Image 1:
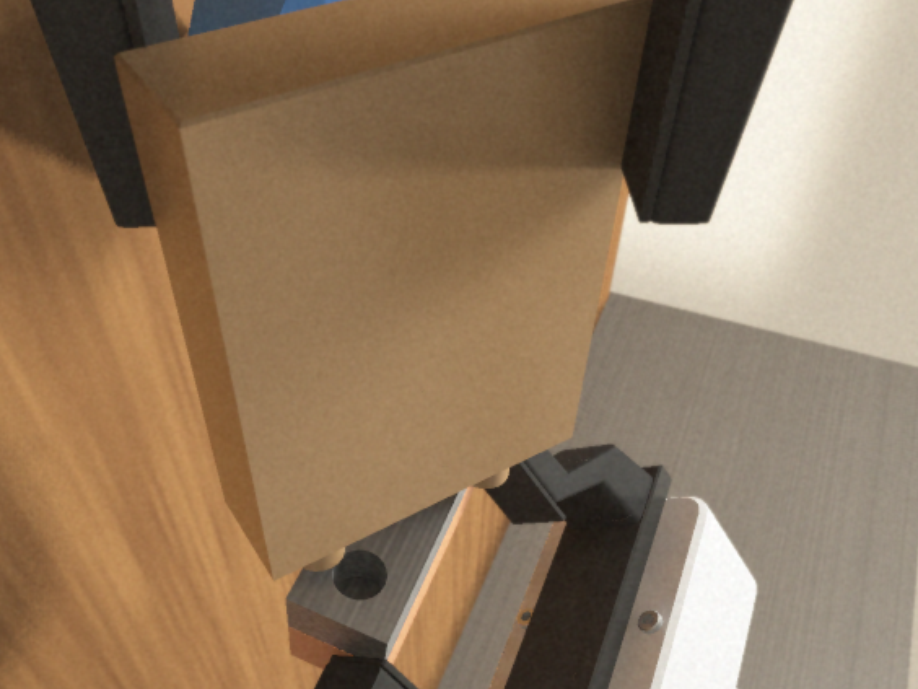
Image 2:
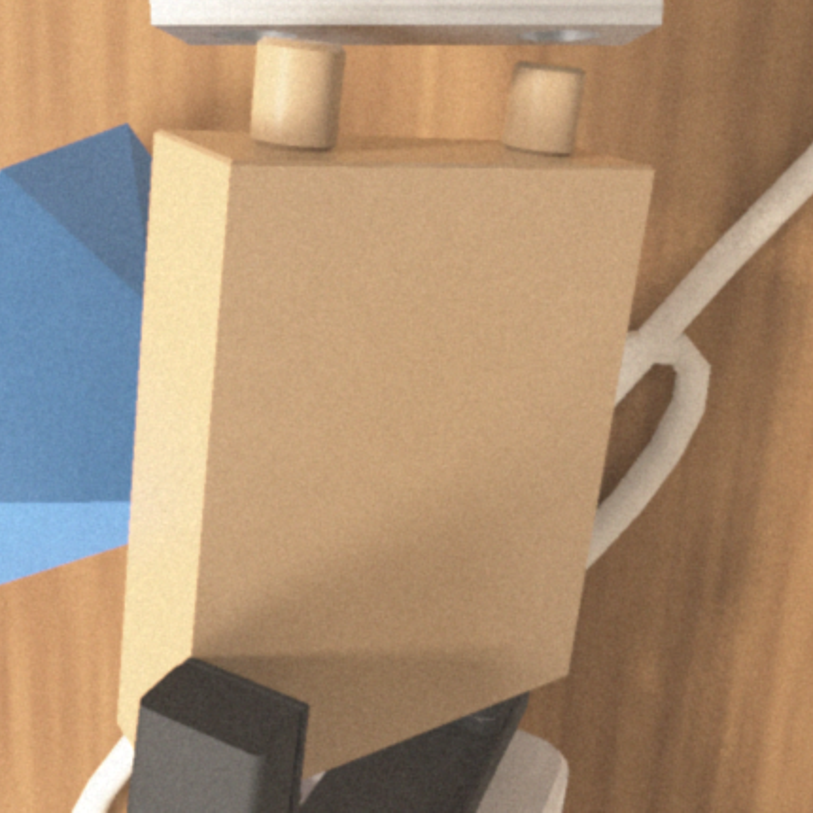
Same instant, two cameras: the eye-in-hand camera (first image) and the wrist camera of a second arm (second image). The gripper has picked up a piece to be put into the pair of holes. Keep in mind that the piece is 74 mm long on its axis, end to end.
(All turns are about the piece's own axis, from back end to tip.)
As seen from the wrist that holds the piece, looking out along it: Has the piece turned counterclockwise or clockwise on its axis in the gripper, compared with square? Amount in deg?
counterclockwise, 31.7 degrees
